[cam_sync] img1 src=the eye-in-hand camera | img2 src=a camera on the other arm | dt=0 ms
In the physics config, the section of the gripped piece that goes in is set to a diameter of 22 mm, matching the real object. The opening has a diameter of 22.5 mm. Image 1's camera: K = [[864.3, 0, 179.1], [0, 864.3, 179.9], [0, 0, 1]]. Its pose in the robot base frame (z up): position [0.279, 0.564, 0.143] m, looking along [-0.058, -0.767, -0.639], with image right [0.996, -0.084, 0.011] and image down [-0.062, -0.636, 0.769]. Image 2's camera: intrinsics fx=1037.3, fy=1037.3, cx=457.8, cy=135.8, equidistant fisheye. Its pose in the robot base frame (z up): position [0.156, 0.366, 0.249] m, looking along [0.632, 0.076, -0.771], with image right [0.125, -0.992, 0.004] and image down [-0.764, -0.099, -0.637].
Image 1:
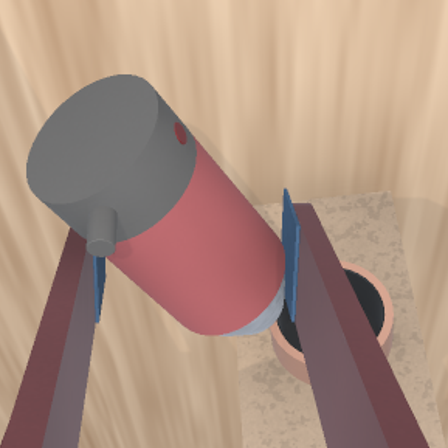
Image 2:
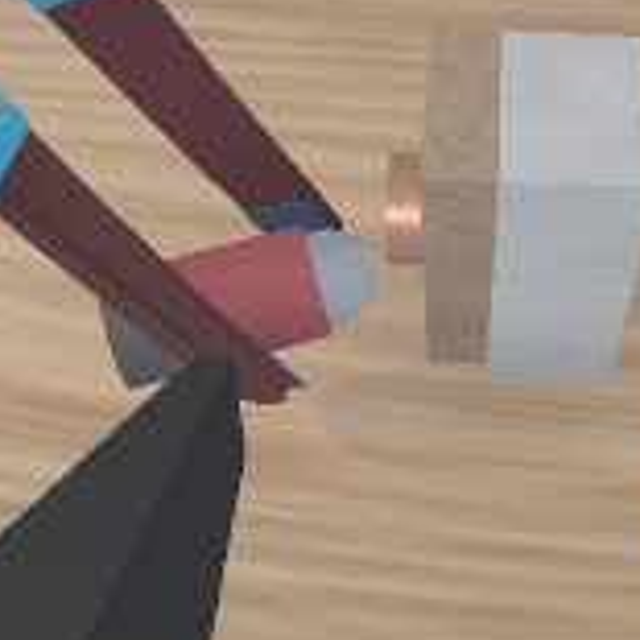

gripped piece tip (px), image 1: (255, 306)
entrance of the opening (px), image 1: (329, 311)
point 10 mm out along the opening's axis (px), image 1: (327, 286)
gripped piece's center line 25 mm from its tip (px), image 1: (198, 247)
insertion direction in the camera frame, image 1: [0.17, 0.63, 0.76]
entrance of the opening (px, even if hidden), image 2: (390, 208)
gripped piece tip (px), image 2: (371, 264)
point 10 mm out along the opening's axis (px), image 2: (349, 206)
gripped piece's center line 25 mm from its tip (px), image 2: (268, 293)
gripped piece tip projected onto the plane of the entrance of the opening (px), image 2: (385, 265)
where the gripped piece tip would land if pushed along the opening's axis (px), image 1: (256, 313)
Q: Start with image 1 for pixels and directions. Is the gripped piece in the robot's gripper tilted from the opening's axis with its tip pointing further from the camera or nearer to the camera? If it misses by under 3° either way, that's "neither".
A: neither
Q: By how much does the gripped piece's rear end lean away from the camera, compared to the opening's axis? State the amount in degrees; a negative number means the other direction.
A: 1
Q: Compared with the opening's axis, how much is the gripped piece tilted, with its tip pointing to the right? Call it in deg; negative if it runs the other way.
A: 21
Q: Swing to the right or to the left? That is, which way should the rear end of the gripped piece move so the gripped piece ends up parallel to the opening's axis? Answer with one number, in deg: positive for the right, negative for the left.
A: 21
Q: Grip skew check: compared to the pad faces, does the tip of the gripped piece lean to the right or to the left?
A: right
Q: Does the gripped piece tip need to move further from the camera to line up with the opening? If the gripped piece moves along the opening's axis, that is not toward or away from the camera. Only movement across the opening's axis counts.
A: no
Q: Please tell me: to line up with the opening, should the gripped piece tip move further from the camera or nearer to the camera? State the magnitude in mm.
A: 1.5 mm nearer
